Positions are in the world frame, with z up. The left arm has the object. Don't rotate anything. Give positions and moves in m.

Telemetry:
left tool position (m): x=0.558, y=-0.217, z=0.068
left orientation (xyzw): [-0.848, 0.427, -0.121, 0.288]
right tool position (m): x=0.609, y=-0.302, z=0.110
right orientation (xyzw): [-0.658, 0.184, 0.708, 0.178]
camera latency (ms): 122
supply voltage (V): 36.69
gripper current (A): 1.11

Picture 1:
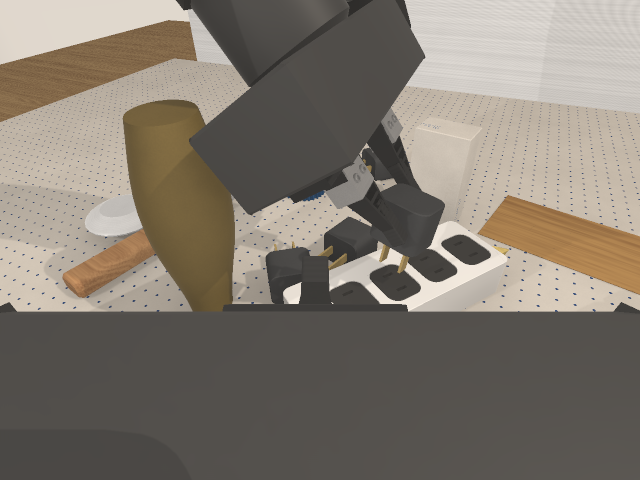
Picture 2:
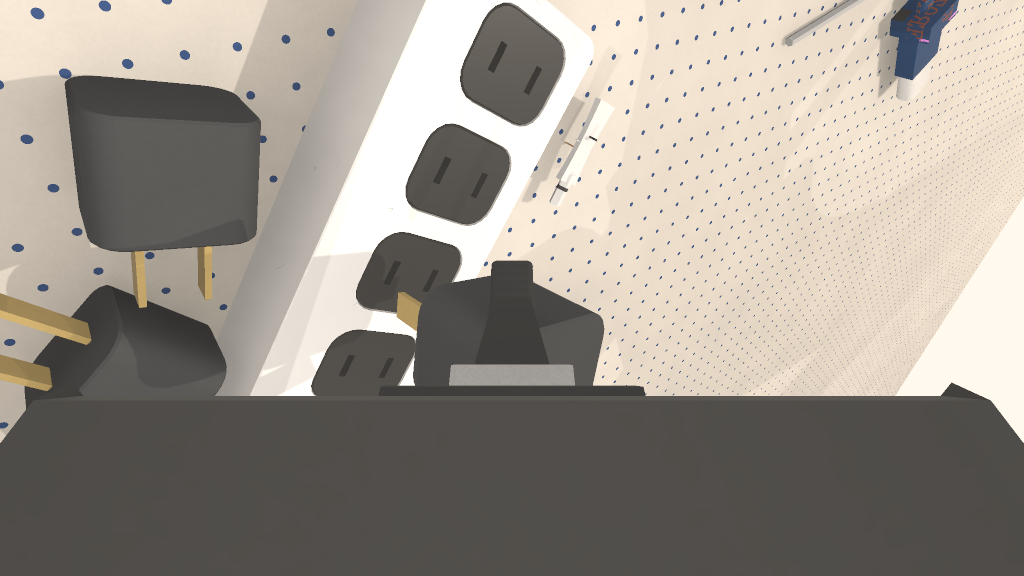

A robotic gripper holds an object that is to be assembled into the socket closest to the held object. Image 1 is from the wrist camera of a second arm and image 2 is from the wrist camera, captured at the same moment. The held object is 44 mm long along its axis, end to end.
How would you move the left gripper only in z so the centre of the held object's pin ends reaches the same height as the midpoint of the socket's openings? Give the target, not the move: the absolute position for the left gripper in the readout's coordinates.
x=0.558, y=-0.217, z=0.057
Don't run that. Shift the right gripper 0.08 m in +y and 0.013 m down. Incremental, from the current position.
x=0.000, y=0.080, z=-0.013
